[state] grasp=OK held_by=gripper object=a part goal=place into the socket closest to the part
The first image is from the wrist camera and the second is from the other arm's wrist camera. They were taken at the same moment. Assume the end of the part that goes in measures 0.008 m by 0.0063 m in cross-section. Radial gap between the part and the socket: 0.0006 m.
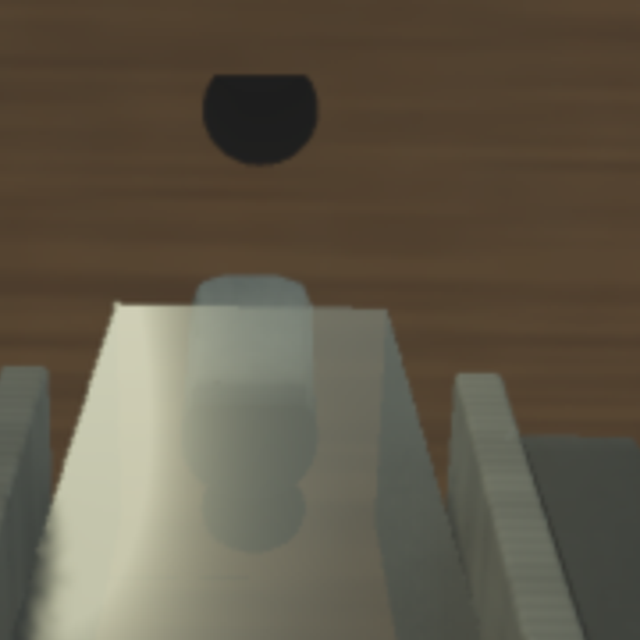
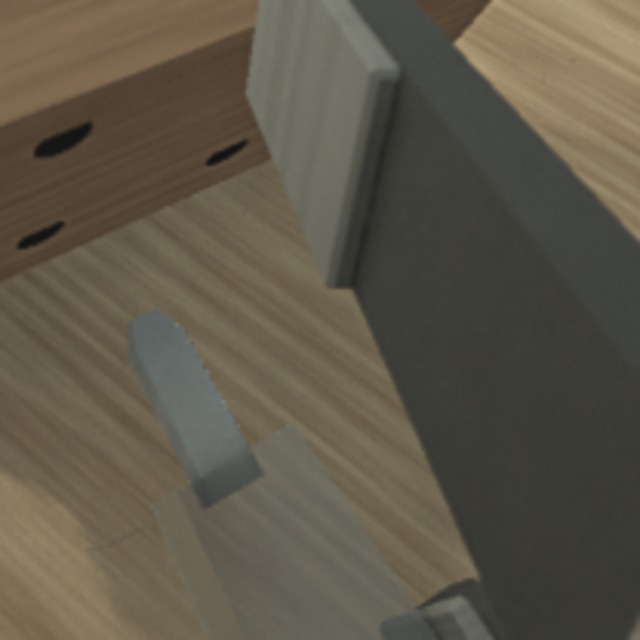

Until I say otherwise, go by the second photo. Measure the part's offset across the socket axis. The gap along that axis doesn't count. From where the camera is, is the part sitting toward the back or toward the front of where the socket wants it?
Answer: back

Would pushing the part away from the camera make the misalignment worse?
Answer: Yes

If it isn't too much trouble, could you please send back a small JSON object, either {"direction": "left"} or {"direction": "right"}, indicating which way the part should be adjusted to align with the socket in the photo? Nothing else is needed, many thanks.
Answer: {"direction": "right"}

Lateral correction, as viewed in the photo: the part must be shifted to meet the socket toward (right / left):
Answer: Right

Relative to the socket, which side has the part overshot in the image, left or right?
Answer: Left
